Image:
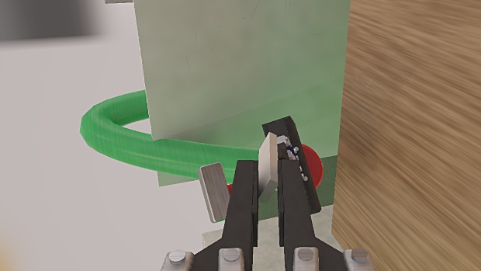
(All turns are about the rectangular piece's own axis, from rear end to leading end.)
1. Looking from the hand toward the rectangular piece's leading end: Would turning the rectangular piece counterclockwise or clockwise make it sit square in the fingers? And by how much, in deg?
28° counterclockwise
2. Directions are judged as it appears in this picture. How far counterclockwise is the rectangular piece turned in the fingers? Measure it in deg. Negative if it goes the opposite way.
-28
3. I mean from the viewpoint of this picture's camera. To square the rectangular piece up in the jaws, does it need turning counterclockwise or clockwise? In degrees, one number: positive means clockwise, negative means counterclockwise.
-28
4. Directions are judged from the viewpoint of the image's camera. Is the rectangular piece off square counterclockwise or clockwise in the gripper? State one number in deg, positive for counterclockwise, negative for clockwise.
-28
